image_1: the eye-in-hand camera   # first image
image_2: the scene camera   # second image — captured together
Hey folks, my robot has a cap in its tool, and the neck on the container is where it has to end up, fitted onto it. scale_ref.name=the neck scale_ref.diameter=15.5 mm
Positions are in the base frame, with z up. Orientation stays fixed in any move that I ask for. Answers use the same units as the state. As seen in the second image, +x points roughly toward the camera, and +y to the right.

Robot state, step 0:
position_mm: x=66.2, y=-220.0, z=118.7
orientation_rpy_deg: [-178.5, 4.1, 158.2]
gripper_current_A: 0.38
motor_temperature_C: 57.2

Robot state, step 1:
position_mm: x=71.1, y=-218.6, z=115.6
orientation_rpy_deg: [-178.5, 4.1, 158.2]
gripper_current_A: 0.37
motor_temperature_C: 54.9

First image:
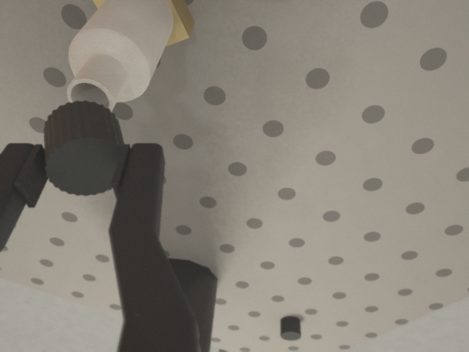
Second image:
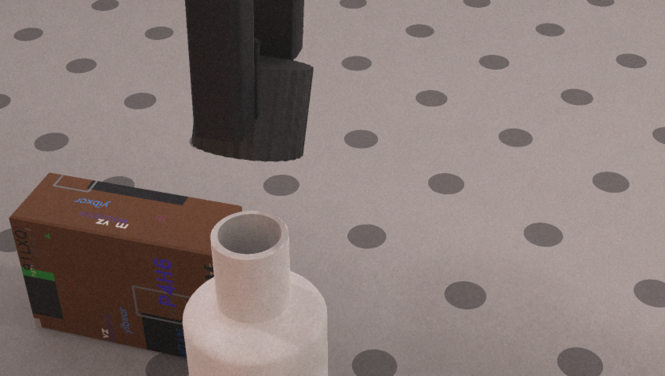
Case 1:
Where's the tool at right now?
x=71.1, y=-218.6, z=115.6

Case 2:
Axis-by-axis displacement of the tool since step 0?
x=4.9, y=1.4, z=-3.1
